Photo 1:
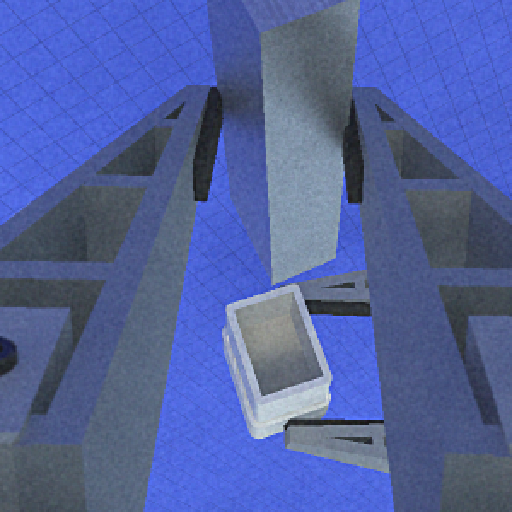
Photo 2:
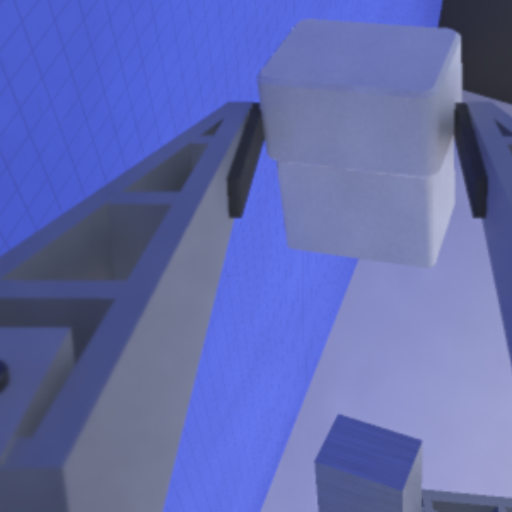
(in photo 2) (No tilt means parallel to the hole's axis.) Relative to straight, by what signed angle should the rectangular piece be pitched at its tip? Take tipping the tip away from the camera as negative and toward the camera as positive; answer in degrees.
-3°
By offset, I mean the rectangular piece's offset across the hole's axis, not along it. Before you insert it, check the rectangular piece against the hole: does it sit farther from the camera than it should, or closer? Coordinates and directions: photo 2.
Farther
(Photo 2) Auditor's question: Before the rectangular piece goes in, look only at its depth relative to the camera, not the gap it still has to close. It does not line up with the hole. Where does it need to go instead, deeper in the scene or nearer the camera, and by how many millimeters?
Nearer the camera, 1 mm
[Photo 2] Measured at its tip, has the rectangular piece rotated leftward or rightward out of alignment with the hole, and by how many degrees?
Rightward, 2°
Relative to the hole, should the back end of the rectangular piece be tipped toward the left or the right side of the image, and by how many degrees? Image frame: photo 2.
Toward the right side, 2 degrees
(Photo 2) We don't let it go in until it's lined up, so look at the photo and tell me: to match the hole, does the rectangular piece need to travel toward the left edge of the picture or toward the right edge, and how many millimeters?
Toward the right edge, 5 mm
